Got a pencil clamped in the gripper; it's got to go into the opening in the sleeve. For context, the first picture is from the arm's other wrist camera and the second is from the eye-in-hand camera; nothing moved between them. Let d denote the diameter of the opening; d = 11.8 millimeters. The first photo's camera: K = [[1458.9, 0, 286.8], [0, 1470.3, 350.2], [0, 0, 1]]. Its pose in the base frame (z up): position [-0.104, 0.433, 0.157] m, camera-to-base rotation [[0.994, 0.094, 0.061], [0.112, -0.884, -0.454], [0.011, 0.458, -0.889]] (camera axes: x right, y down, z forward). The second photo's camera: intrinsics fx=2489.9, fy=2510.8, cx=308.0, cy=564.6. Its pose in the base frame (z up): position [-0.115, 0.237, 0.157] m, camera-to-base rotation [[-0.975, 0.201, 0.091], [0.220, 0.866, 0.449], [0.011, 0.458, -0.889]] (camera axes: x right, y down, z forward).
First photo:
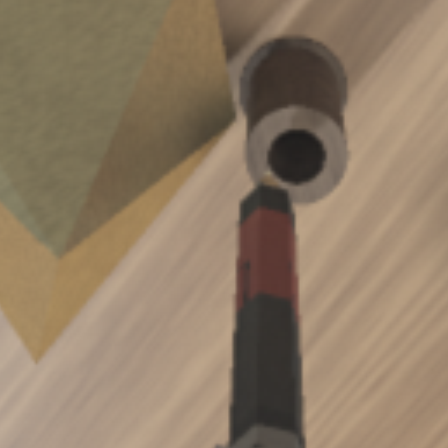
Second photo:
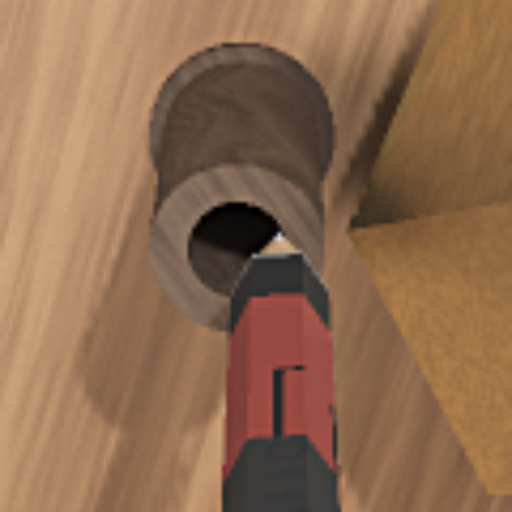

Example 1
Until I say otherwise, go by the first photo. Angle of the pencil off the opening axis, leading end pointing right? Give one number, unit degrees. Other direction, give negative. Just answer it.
0
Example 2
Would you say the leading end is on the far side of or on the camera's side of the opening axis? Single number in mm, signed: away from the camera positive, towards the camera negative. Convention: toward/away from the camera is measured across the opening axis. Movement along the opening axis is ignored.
1.6
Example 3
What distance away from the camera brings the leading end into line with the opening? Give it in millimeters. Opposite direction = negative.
-1.6
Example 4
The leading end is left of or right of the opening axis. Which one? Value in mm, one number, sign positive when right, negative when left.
-5.9
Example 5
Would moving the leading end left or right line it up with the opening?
Right
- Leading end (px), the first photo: (267, 175)
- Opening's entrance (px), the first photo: (296, 157)
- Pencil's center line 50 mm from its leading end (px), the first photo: (267, 282)
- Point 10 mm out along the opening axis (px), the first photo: (297, 174)
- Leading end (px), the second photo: (279, 239)
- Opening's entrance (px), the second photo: (237, 250)
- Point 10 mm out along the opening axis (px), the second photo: (236, 280)
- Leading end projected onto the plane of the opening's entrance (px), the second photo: (279, 221)
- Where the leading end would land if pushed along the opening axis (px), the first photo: (267, 165)
